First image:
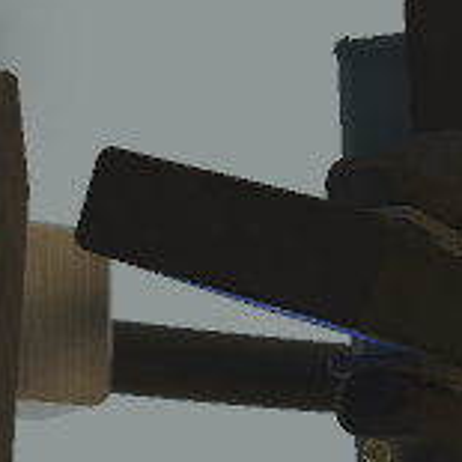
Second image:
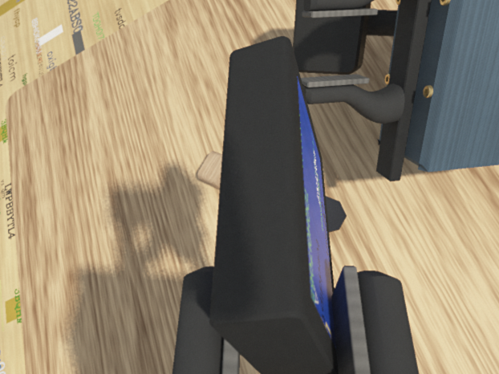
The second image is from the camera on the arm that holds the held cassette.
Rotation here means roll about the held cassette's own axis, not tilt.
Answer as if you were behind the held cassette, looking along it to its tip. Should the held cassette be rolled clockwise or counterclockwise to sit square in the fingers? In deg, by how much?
18.3 degrees clockwise

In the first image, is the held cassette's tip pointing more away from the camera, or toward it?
toward

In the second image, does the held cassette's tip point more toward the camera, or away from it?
away

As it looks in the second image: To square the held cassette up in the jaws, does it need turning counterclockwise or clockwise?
clockwise

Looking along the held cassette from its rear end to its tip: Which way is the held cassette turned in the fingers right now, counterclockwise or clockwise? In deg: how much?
18.3 degrees counterclockwise
